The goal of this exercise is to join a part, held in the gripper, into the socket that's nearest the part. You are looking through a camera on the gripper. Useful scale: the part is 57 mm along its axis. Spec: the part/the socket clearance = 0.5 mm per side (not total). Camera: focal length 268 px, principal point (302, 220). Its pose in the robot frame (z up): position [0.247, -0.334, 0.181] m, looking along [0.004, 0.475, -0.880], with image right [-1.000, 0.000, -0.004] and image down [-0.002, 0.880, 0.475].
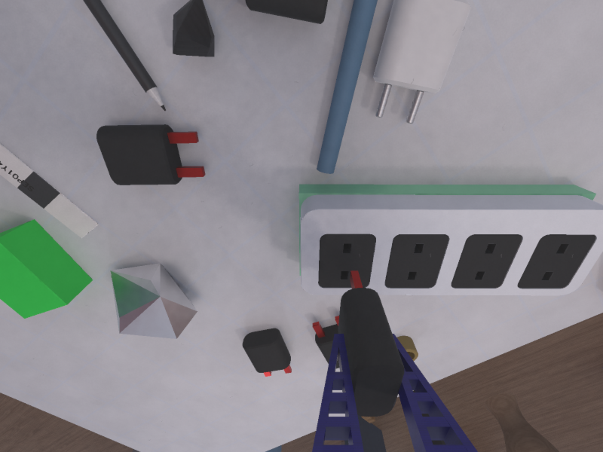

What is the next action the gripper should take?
It's lined up and straight, so guide it straight in.
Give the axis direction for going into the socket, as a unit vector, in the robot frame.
[0.00, 0.00, -1.00]
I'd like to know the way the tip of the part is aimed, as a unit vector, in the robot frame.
[0.00, 0.00, -1.00]
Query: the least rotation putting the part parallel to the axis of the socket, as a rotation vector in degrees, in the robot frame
[0, 0, 0]
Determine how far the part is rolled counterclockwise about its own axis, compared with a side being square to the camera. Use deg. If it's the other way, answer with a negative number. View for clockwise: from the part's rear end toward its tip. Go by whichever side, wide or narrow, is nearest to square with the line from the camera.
-14.7
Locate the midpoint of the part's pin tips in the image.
(352, 289)
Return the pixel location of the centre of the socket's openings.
(345, 262)
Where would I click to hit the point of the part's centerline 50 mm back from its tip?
(371, 374)
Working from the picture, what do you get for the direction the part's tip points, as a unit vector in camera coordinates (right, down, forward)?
[0.00, -0.47, 0.88]
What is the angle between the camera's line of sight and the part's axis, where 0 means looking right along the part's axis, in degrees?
43.7°
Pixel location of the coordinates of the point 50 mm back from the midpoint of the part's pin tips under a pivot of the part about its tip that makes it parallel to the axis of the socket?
(371, 374)
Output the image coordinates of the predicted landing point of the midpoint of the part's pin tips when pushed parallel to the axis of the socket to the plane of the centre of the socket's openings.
(346, 263)
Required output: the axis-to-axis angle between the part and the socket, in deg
0.2°
